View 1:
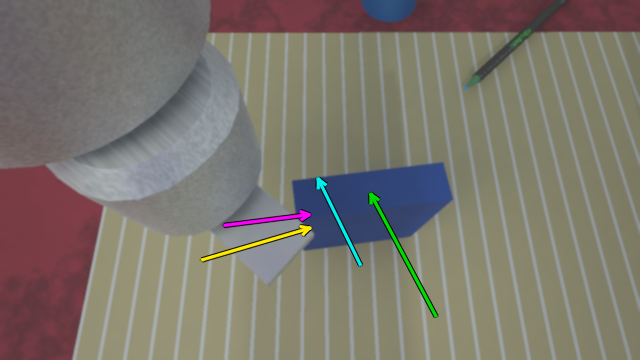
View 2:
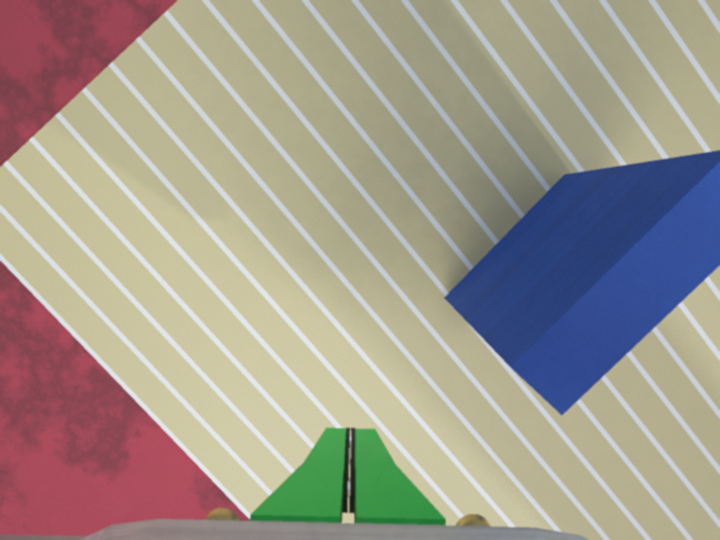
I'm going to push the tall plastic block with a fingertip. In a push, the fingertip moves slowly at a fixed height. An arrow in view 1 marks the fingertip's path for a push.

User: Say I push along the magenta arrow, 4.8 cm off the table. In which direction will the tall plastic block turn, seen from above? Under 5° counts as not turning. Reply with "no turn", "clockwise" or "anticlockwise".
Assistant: no turn
